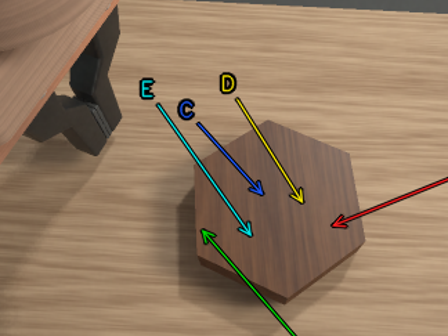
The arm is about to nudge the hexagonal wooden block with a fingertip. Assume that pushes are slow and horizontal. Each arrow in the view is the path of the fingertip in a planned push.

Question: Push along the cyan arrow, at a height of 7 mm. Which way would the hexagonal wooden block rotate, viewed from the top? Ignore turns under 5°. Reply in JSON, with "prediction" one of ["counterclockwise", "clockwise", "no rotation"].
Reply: {"prediction": "counterclockwise"}

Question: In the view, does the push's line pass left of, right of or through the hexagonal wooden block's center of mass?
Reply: Left of it

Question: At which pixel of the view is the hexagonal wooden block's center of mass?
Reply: (275, 208)

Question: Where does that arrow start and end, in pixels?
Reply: From (158, 105) to (250, 234)
